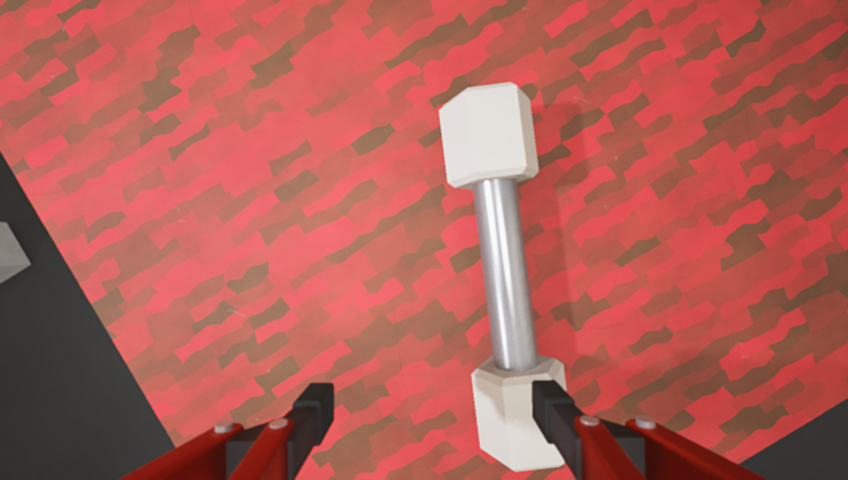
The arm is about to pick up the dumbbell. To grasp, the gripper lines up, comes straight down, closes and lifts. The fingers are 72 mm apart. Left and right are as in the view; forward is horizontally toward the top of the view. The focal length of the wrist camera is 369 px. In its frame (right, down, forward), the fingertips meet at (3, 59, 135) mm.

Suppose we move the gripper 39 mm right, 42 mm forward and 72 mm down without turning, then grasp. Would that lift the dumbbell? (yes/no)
yes
